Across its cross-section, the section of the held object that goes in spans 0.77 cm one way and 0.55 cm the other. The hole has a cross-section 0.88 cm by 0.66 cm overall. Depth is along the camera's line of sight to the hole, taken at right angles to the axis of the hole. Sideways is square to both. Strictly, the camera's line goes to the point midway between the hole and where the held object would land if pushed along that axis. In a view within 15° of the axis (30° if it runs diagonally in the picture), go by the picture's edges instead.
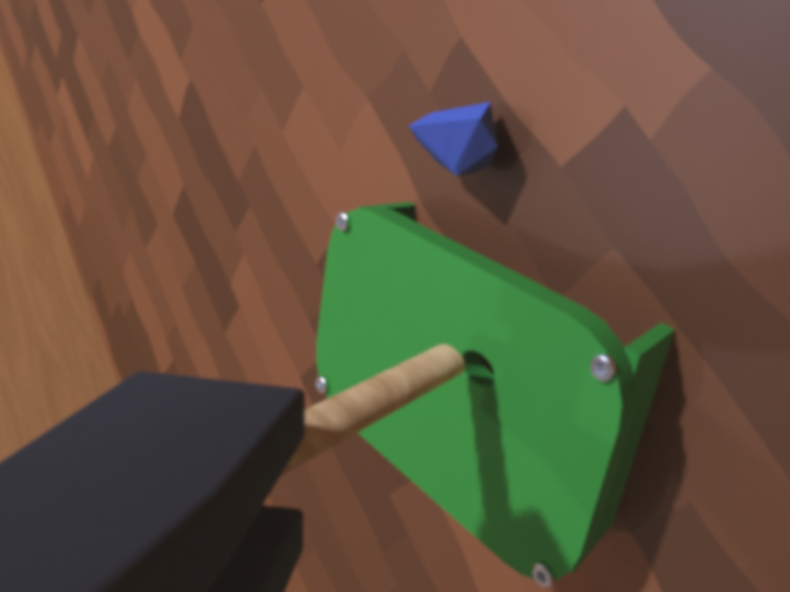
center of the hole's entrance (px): [476, 368]
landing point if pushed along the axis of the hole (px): [476, 347]
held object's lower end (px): [450, 359]
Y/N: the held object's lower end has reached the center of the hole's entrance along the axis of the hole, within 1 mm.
no
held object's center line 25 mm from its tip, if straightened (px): [332, 412]
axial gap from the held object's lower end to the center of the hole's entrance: 0.73 cm
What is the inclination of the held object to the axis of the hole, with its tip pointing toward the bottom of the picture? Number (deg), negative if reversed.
-3
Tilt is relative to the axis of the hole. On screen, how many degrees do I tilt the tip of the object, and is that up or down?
3°, down
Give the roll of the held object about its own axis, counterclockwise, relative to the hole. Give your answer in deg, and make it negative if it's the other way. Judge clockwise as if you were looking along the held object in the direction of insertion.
+3
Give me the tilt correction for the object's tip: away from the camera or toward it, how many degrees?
Away from the camera, 2°
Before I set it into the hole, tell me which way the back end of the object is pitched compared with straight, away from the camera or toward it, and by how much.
Away from the camera by 2°
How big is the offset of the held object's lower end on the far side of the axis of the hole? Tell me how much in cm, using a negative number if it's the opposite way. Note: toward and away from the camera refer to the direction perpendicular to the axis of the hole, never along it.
-0.23
